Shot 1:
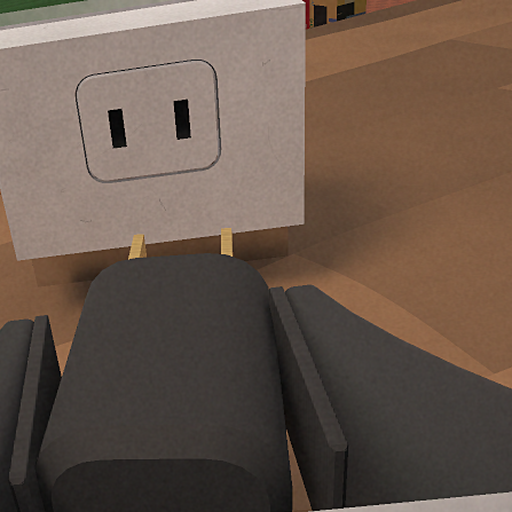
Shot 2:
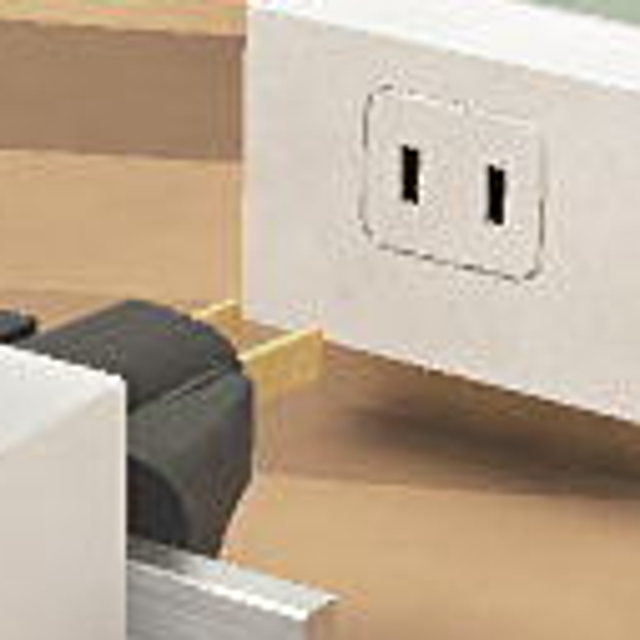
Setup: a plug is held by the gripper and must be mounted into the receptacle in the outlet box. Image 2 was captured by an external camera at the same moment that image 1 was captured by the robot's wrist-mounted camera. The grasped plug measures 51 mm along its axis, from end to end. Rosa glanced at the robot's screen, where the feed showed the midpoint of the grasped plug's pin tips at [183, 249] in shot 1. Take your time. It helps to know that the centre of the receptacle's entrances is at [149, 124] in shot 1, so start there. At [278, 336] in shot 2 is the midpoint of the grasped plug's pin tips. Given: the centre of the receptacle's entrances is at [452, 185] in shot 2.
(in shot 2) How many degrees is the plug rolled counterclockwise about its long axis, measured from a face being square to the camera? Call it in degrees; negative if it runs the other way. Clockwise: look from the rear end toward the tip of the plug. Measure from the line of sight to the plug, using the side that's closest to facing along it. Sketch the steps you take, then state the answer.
Across its tip, its midline runs from [277, 360] to [278, 312]
Square to the camera, that would run from [288, 360] to [268, 312]
So it's rolled about 32° clockwise
Answer: -32
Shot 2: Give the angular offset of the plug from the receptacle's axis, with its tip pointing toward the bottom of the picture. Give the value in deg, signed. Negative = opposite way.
4
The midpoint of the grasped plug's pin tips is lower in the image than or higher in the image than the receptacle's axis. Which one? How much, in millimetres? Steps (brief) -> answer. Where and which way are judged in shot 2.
Tip at [278, 336], receptacle at [452, 185]
Gap along the axis ≈ 42.8 mm
Pushed straight in, it lands at [466, 234]
Its miss has a component of 49.9 px toward the bottom of the picture
Scale that way ≈ 7.89 px/mm
Offset = 49.9 / 7.89 = 6.3 mm
Answer: lower, 6.3 mm
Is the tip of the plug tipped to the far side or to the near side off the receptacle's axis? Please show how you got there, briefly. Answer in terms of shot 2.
If it were straight, the plug would be seen about 39° from end-on
It's seen about 45° from end-on
Its rear end leans 45 - 39 = 6° to the far side, so its tip points to the near side
Answer: near side
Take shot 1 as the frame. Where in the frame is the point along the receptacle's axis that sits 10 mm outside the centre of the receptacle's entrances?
[152, 140]
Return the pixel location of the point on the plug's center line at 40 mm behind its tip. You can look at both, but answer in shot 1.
[167, 430]
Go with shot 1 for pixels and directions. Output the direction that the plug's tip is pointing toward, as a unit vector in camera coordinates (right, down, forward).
[0.13, -0.55, 0.82]
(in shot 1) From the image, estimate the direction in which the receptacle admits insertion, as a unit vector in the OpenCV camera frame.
[0.00, -0.54, 0.84]
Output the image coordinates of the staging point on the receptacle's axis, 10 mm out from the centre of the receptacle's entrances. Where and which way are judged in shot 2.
[410, 207]
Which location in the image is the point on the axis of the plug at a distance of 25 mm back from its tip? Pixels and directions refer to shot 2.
[136, 394]
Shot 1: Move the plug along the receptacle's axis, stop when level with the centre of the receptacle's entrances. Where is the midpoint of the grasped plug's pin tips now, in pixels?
[164, 152]
